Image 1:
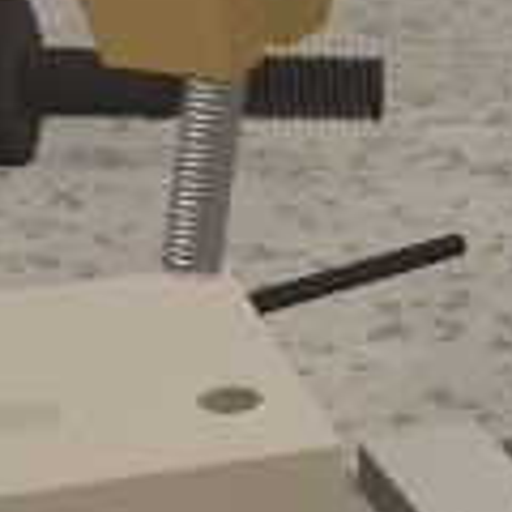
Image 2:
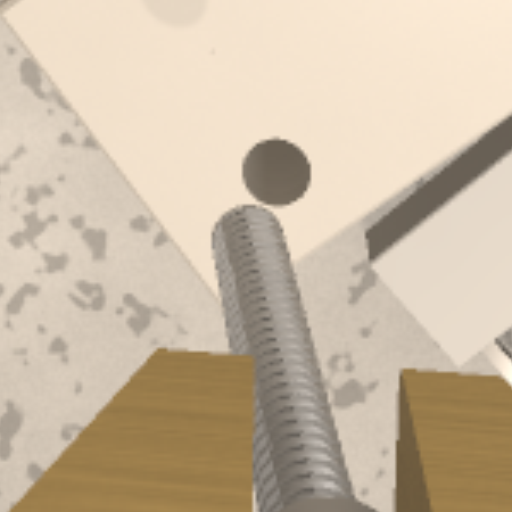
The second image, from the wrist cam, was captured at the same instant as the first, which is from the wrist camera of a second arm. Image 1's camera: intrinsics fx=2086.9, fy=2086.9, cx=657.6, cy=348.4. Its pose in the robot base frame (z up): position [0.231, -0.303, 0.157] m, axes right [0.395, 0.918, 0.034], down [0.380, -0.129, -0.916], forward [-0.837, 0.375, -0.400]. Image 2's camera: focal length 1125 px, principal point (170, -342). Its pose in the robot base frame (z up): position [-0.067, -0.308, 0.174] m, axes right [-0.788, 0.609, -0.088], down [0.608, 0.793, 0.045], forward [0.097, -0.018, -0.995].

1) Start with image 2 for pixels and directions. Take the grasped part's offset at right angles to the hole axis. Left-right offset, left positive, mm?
3.3 mm
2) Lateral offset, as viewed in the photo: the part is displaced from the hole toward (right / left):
Left
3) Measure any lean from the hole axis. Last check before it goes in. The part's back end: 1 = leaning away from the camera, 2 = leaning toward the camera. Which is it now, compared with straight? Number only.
1
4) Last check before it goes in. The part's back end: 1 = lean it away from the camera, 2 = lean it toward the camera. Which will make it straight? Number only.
2
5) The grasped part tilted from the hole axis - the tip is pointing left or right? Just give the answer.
Left
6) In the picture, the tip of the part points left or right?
left
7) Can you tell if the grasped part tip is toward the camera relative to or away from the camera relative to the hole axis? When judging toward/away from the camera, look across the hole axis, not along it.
Toward
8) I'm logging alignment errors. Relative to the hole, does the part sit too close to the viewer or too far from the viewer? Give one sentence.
It sits too close to the viewer.
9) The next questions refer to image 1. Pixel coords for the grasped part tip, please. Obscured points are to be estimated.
(190, 270)
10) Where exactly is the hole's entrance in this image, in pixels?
(229, 399)
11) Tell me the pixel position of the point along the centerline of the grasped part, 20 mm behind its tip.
(210, 120)
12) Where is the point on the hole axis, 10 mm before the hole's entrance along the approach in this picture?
(225, 331)
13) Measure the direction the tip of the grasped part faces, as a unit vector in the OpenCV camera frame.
[-0.19, 0.95, 0.27]
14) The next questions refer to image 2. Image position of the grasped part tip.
(246, 236)
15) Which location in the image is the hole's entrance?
(276, 172)
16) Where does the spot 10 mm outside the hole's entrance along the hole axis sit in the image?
(276, 215)
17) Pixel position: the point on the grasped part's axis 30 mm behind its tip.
(301, 482)
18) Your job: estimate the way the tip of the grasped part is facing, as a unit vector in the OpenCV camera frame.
[-0.08, -0.16, 0.98]
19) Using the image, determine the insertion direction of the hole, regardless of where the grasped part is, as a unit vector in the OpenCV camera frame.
[0.09, -0.04, 1.00]
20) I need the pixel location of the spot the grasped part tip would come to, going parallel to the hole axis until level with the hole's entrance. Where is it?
(250, 148)
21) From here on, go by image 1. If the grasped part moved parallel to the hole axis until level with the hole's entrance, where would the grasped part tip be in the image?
(199, 406)
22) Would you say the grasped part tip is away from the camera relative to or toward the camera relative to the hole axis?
Toward
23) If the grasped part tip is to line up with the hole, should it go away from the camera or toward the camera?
Away
